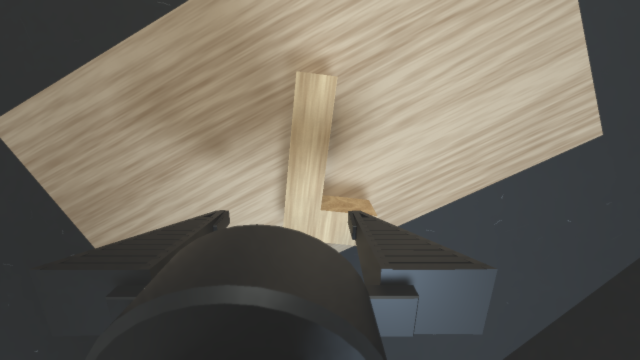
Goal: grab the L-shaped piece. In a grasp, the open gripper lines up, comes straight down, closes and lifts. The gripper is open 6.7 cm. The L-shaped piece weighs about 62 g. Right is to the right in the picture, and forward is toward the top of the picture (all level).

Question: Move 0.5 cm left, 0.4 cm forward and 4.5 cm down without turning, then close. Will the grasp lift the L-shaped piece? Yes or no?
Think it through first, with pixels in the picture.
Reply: Open fingertips: [242, 185] and [334, 185]
Their height above the table: 0.8 cm
Way in: clear.
The fingers overlap it by 2.2 cm from their tips.
Width at the pads: 2.5 cm
Once gripped, the pads press on it about 10° from head-on.
Weight: about 62 g
Center of mass: [318, 176], 1.3 cm horizontally from the middle of where it's gripped
The pads can hold that.
Answer: Yes

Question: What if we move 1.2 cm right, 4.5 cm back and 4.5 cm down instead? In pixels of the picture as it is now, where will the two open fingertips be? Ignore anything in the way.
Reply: [269, 245] and [355, 245]

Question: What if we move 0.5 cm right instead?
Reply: [237, 216] and [355, 216]
